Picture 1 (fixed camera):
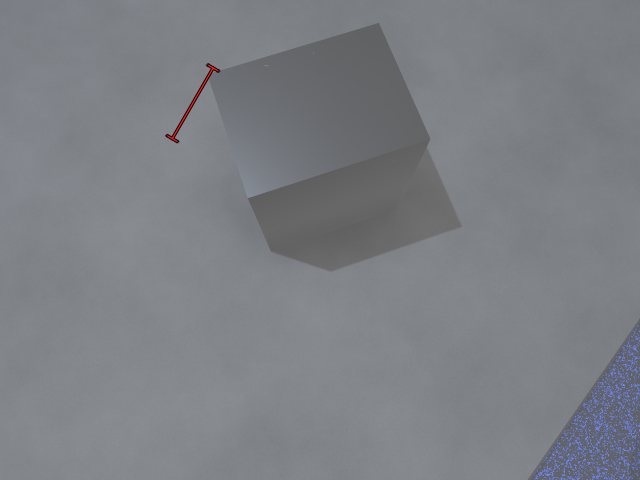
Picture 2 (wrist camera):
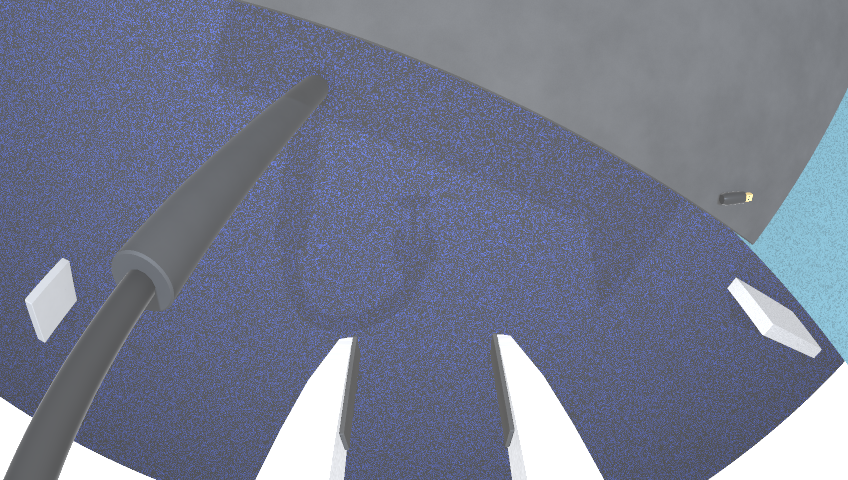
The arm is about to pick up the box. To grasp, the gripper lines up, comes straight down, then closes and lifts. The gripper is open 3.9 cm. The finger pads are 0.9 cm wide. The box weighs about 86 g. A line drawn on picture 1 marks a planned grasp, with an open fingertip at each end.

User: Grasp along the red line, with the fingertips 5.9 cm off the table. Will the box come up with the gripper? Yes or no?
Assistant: No
